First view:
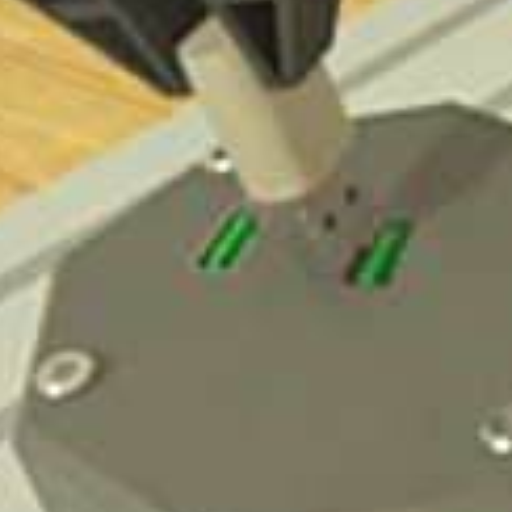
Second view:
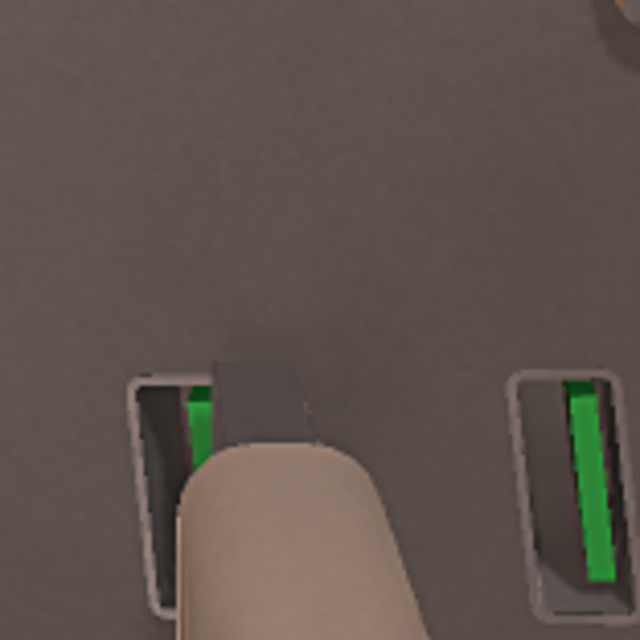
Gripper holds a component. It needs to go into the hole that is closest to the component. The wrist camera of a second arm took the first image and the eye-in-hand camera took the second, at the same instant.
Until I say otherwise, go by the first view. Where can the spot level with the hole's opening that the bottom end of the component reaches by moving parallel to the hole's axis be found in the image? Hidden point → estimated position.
(347, 260)
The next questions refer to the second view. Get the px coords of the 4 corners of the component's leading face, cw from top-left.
(210, 358), (295, 358), (295, 587), (210, 587)
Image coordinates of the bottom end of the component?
(252, 473)
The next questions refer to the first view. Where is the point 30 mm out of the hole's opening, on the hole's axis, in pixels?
(335, 34)
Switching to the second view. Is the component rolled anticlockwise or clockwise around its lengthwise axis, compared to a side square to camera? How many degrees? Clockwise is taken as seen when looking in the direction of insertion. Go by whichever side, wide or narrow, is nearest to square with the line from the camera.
11° clockwise
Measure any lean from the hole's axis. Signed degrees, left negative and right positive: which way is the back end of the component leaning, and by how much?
+11°
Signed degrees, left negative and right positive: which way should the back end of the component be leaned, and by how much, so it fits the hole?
-11°
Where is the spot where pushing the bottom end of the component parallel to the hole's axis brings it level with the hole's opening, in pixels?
(257, 452)
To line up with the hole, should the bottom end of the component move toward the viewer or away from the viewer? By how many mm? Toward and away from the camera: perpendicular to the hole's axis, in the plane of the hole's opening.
3.6 mm away
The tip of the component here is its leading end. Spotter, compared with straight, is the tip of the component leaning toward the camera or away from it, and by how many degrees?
Away from the camera, 4°
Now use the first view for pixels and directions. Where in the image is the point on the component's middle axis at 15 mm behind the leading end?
(293, 144)
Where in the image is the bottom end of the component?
(343, 246)
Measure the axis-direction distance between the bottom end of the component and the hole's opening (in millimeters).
2.2
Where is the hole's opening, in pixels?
(384, 250)
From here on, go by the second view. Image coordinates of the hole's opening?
(190, 497)
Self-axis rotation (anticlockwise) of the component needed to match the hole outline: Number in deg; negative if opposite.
+6
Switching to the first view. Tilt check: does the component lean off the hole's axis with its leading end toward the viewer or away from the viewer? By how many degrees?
6° toward
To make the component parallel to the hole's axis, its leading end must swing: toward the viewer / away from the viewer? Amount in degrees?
6° away
